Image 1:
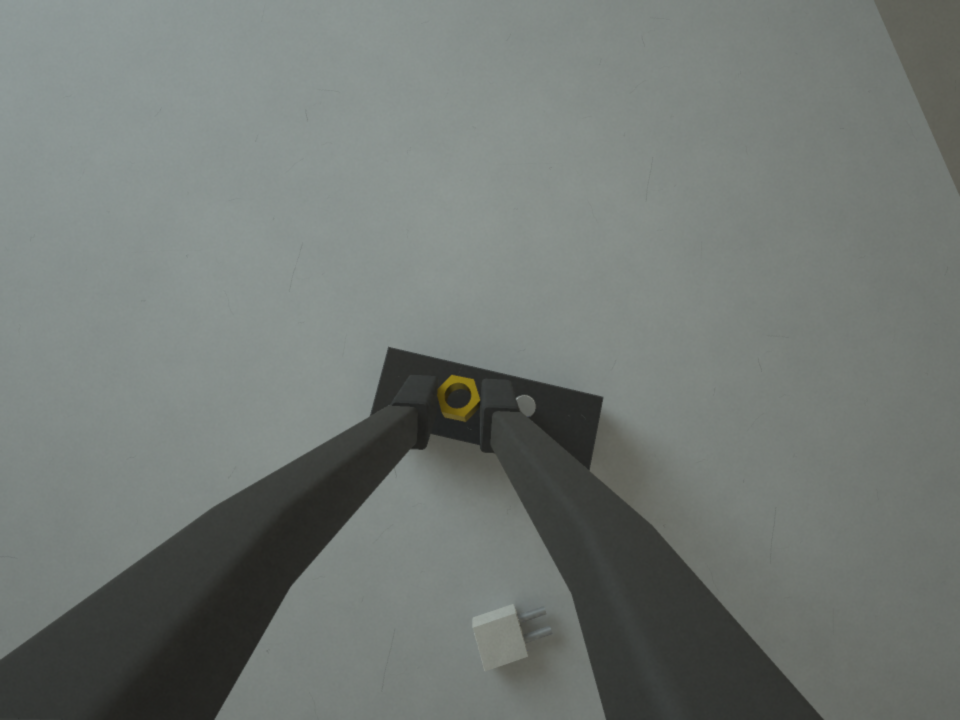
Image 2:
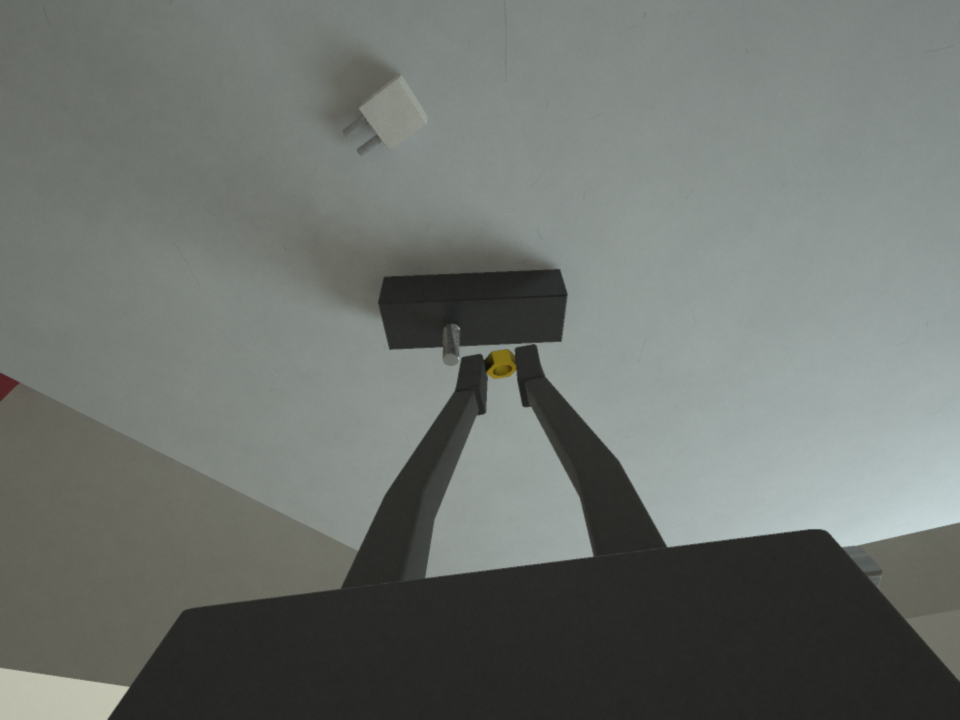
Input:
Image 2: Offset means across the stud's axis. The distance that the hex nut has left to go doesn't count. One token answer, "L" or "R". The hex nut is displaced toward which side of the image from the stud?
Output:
R
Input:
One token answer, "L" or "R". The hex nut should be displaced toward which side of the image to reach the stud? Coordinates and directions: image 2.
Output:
L
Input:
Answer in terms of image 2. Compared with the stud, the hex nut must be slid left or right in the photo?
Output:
Left
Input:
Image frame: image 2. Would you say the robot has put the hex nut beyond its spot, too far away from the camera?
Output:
No
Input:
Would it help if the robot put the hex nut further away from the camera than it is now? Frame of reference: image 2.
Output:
Yes
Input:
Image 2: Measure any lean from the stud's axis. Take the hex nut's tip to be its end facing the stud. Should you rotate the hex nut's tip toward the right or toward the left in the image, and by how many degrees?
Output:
Toward the right, 8.3°
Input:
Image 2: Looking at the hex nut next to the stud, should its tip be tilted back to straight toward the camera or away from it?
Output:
Its tip should be tilted back away from the camera.
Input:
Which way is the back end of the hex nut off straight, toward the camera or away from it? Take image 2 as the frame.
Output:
Away from the camera, by 12.6°.
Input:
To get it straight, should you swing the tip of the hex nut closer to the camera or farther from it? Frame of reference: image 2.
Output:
farther
